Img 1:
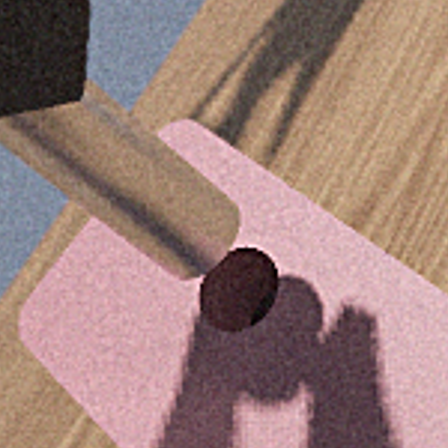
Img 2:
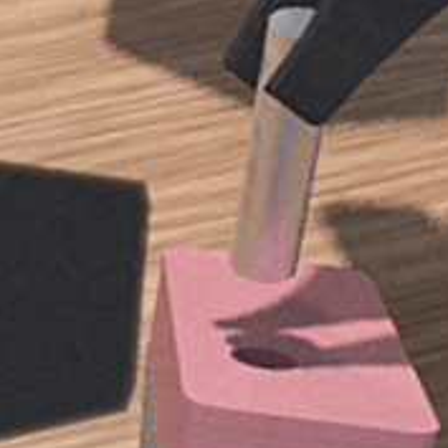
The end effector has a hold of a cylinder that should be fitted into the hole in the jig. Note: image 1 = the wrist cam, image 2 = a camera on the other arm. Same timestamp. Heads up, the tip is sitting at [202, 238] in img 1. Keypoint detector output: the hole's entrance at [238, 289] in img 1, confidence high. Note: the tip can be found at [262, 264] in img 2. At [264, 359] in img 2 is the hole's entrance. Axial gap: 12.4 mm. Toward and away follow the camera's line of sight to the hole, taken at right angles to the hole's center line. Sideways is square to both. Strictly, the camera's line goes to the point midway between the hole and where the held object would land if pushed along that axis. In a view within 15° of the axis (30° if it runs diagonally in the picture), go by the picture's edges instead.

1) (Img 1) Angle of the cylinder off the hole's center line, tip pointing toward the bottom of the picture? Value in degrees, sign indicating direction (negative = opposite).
2
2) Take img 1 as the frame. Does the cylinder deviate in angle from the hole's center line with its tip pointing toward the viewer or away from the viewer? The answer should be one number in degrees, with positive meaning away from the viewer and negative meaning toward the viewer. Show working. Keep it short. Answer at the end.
Tip at [202, 238]
20 mm back along its center line: [50, 115]
If it were straight, that would be at [78, 147]
The difference has a component of 49.1 px away from the viewer
At about 8.39 px/mm, that's 49.1 / 8.39 = 5.9 mm
Its back end leans asin(5.9 / 20) = 17° that way, so its tip points toward the viewer
=> -17
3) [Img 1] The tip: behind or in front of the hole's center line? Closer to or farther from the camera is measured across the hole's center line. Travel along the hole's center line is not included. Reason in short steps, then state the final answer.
Img 1: tip at [202, 238], hole at [238, 289]
Img 2: tip at [262, 264], hole at [264, 359]
Let g be the gap along the axis, d the offset away from img 1's camera, and s the offset downward in img 1
s ≈ -2.0 mm
In img 1 it looks 5.5 mm out along the axis: 0.56 g + 0.83 d + 0.01 s = 5.5
In img 2 it looks 12.3 mm out along the axis: 0.96 g - 0.29 d + 0.05 s = 12.3
Solving: g = 12.4 mm, d = -1.7 mm
=> In front
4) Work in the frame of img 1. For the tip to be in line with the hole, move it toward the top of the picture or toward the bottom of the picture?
Down
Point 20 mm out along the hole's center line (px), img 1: [133, 216]
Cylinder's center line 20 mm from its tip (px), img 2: [286, 133]
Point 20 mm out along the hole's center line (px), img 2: [289, 214]
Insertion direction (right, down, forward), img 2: [-0.12, 0.95, 0.30]
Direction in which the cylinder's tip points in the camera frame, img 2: [-0.07, 0.82, 0.57]
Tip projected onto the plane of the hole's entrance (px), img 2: [247, 352]
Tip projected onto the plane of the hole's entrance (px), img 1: [261, 281]
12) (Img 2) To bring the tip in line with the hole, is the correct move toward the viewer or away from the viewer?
Toward
